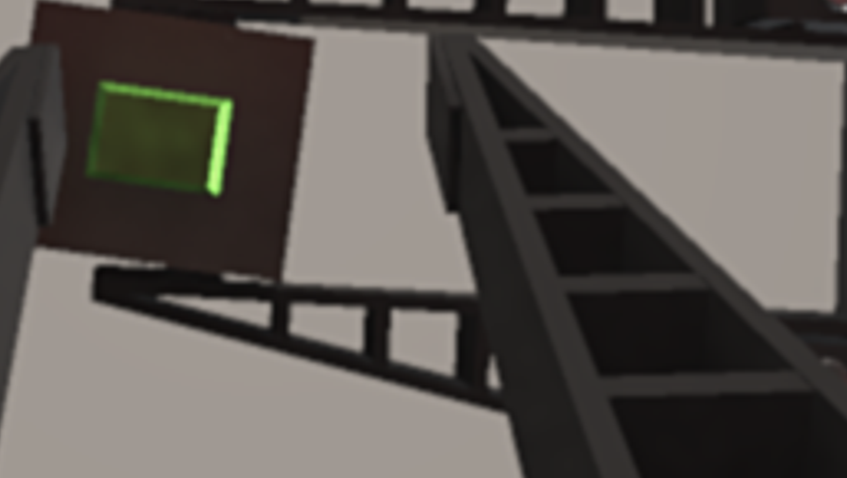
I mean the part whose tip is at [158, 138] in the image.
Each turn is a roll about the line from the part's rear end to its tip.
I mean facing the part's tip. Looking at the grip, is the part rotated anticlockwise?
No
